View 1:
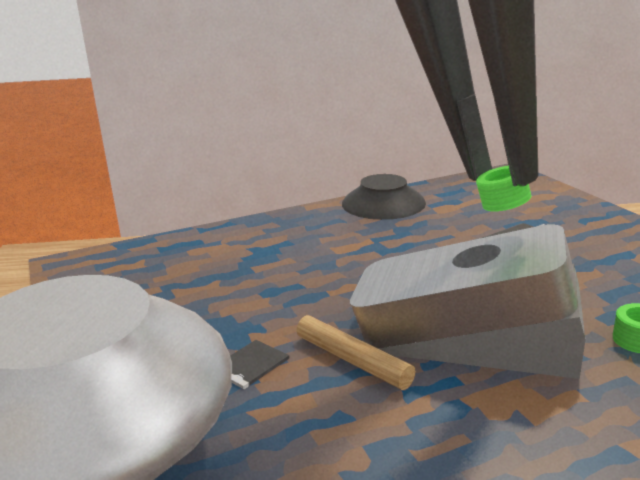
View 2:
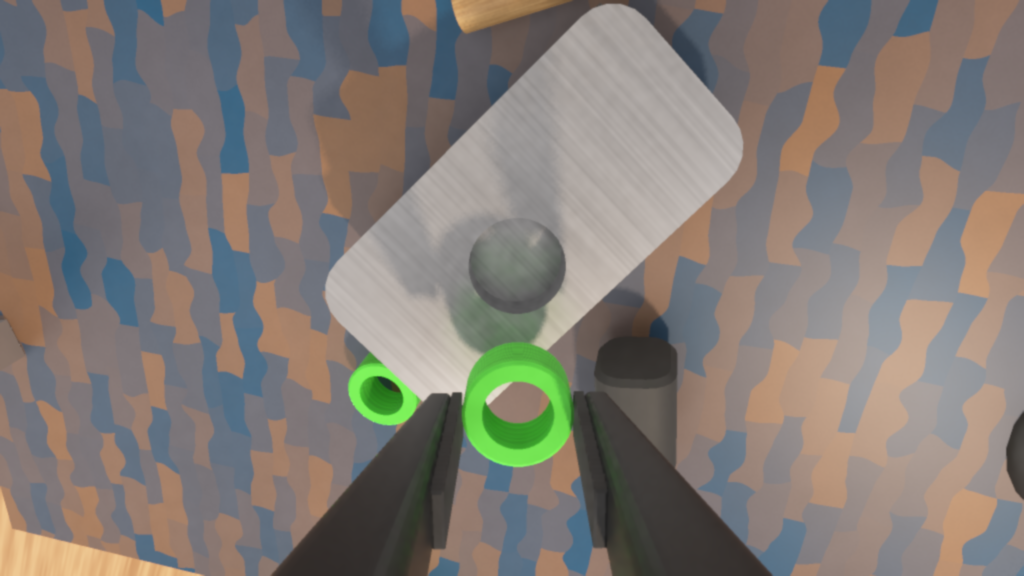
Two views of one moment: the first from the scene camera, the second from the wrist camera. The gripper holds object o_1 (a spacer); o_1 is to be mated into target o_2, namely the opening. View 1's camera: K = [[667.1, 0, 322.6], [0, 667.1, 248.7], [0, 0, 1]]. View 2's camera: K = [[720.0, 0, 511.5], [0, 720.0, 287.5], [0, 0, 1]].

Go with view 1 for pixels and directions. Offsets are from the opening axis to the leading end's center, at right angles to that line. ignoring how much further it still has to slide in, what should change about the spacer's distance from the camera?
make it closer
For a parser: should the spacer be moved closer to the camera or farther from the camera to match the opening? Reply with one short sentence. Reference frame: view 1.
It should be moved closer to the camera.
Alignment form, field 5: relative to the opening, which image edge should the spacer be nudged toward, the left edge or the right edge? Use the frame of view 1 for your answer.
Left edge
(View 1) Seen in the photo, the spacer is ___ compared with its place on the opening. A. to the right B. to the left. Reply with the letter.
A
